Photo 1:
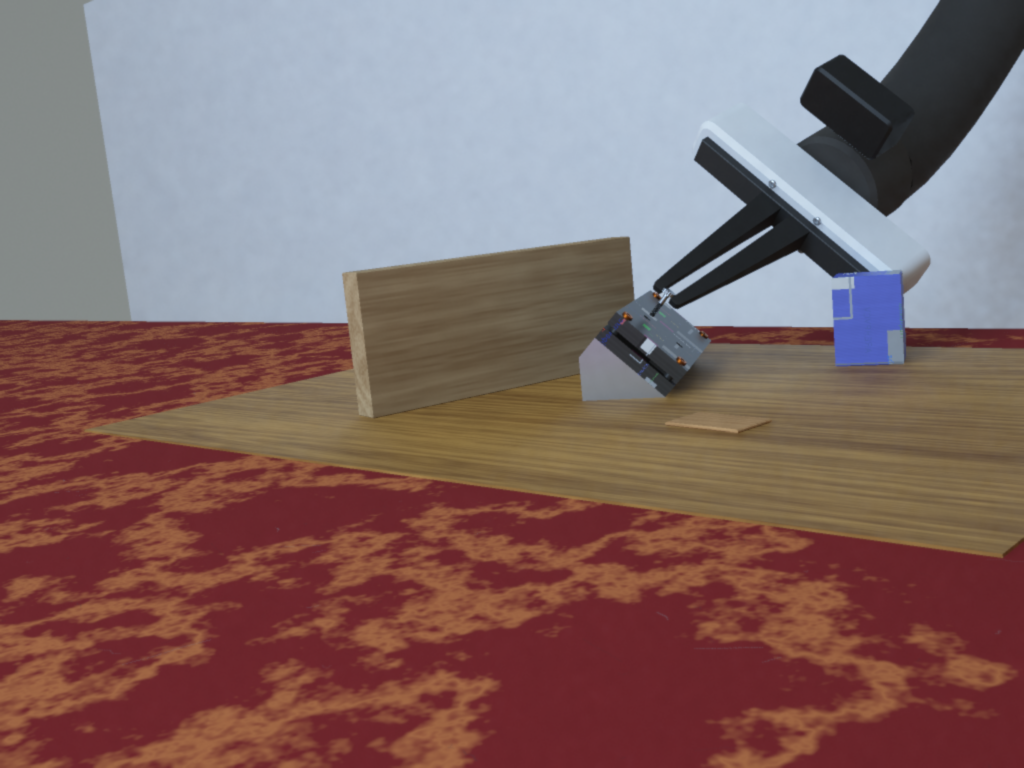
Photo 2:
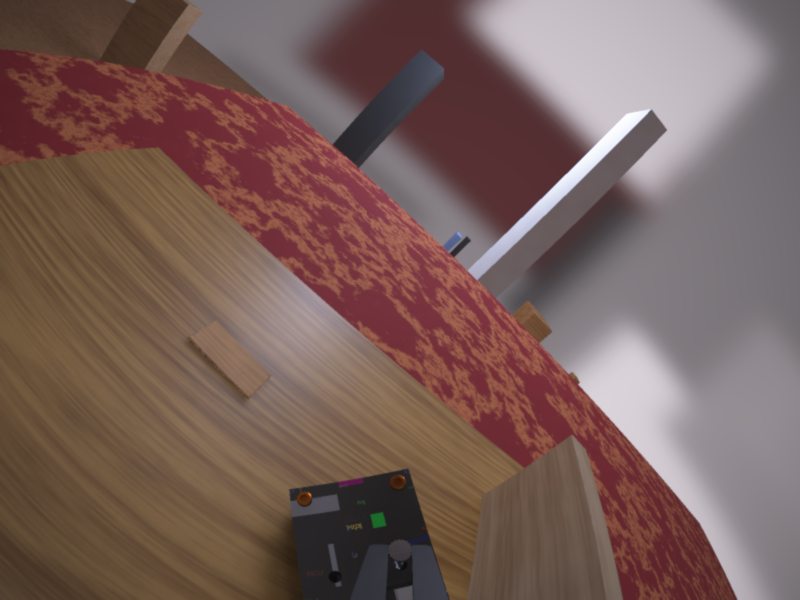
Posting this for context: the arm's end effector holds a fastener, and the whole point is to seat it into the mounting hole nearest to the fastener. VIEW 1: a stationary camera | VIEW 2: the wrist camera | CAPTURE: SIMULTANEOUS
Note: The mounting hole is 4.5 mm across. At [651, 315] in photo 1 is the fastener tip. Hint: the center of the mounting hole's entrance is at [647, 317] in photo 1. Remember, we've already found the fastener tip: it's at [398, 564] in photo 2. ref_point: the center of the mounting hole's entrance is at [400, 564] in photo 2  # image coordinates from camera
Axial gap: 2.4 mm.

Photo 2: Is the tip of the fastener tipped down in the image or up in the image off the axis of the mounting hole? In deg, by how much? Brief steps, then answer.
Tip at [398, 564]
10 mm back along its center line: [399, 556]
If it were straight, that would be at [398, 557]
The difference has a component of 1.2 px up in the image
At about 2.93 px/mm, that's 1.2 / 2.93 = 0.4 mm
Its back end leans asin(0.4 / 10) = 2° that way, so its tip points down in the image
Final answer: Down, 2°
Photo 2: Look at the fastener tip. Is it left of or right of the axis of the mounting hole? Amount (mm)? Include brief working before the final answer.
Tip at [398, 564], mounting hole at [400, 564]
Gap along the axis ≈ 2.4 mm
Pushed straight in, it lands at [398, 566]
Its miss has a component of 2.6 px left
Scale that way ≈ 2.99 px/mm
Offset = 2.6 / 2.99 = 0.9 mm
Final answer: Left, 0.9 mm
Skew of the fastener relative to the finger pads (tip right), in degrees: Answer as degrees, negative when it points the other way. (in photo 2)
-2
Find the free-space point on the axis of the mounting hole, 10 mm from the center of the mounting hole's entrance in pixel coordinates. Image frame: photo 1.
[658, 303]
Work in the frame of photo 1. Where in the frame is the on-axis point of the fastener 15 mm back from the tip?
[668, 293]
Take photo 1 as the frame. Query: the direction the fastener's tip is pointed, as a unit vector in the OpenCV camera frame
[-0.55, 0.76, 0.34]
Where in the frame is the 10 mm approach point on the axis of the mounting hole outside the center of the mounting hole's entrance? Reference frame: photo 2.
[401, 557]
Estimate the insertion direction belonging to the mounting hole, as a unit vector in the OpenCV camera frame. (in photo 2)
[-0.01, 0.78, 0.62]
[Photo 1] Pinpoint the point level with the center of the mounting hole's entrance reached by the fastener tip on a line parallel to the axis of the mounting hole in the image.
[648, 319]
